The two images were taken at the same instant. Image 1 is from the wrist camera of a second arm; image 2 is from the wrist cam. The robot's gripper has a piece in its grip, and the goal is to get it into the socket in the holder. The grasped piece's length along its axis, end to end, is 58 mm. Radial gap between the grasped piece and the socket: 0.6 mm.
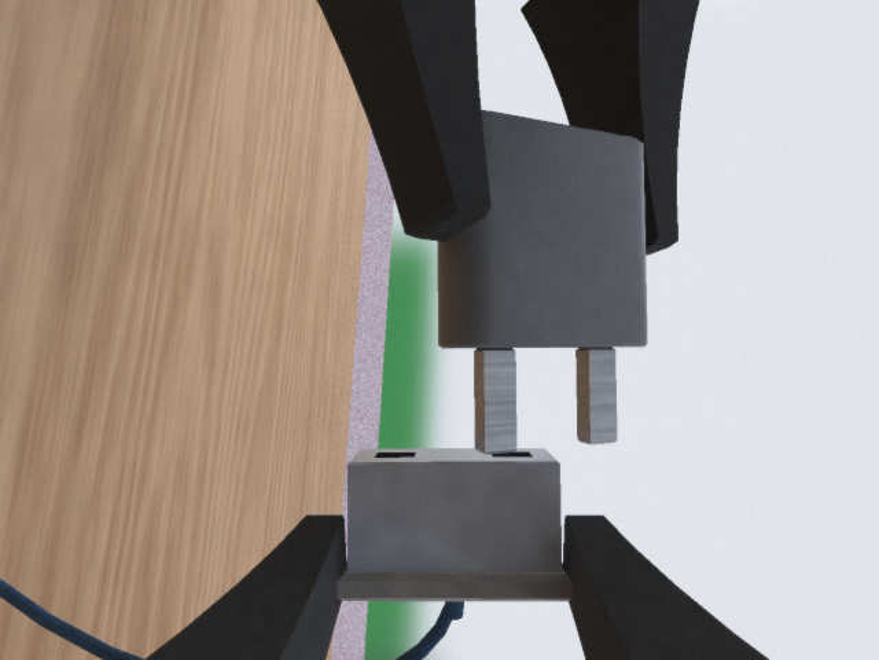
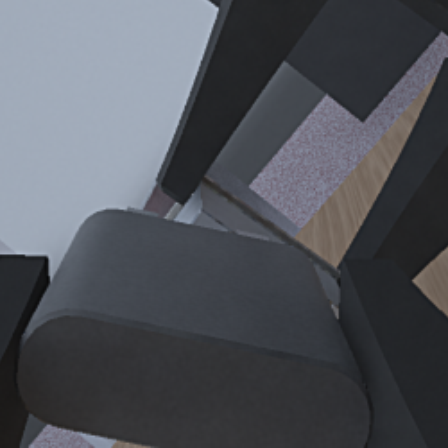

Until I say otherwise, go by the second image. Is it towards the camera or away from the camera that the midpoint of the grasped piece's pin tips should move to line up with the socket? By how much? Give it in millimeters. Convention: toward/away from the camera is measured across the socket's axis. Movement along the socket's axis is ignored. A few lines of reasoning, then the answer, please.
The second image: tip at (195, 230), socket at (257, 290)
The first image: tip at (548, 447), socket at (453, 454)
Let g be the gap along the axis, d the offset away from the second image's camera, and s the offset to the right in the second image
s ≈ -11.0 mm
In the second image it looks -13.0 mm out along the axis: 0.4 g + 0.91 d + 0.09 s = -13.0
In the first image it looks 1.3 mm out along the axis: 0.98 g + 0.14 d - 0.13 s = 1.3
Solving: g = 1.9 mm, d = -14.0 mm
Answer: away, 14.0 mm
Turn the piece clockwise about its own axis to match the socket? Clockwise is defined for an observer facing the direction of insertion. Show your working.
Across its tip, its midline runs from (125, 215) to (265, 245)
Matched to the socket, that would run from (137, 189) to (253, 272)
So it's rolled about 24° counterclockwise
Answer: yes
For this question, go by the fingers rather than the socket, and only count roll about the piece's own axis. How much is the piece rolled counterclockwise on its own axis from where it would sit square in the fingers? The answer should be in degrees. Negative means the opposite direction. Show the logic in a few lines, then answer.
Across its tip, its midline runs from (125, 215) to (265, 245)
Square in the fingers, that would run from (124, 229) to (267, 231)
So it's rolled about 11° clockwise
Answer: -11
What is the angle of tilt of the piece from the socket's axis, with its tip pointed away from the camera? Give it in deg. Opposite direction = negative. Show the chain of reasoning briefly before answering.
If it were straight, the piece would be seen about 19° from end-on
It's seen about 19° from end-on
Its tail end leans 19 - 19 = 0°
Answer: 0
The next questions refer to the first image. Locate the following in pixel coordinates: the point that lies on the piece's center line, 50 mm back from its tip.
(544, 177)
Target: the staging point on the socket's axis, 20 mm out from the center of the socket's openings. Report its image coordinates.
(452, 349)
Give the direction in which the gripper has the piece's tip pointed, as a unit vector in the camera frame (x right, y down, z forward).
[0.01, 1.00, -0.04]
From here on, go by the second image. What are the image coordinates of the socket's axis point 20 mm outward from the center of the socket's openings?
(267, 338)
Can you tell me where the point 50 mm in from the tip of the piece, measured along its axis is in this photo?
(194, 363)
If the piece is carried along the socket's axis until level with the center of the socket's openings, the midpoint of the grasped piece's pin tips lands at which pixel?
(195, 227)
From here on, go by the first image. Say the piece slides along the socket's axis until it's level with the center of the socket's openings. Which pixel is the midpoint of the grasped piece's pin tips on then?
(548, 457)
